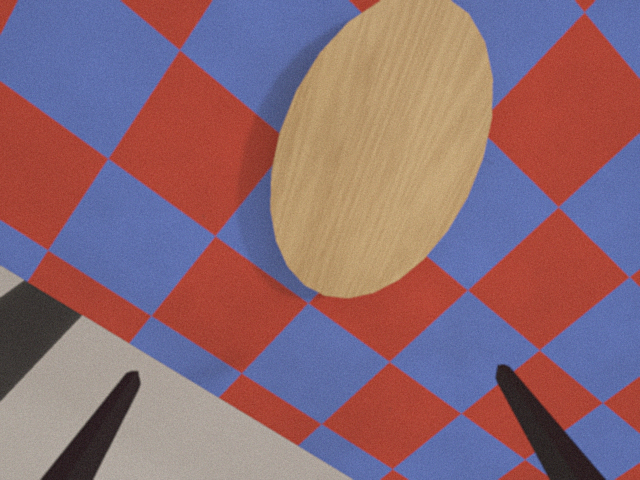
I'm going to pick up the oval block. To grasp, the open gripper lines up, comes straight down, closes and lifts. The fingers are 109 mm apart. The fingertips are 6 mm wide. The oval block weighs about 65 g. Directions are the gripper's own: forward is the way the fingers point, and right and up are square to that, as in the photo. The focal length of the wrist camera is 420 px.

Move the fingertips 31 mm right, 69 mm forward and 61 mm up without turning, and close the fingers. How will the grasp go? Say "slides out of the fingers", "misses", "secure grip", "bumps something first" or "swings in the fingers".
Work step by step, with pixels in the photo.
Open fingertips: (257, 139) and (525, 136)
Their height above the table: 8 mm
Way in: clear.
The fingers overlap it by 5 mm from their tips.
Width at the pads: 83 mm
Once gripped, the pads press on it about 10° from head-on.
Weight: about 65 g
Center of mass: (374, 161), 10 mm horizontally from the middle of where it's gripped
The pads can hold that.
Answer: secure grip

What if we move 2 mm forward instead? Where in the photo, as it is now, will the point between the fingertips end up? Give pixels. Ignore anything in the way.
(318, 369)

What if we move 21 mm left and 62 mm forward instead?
(268, 281)
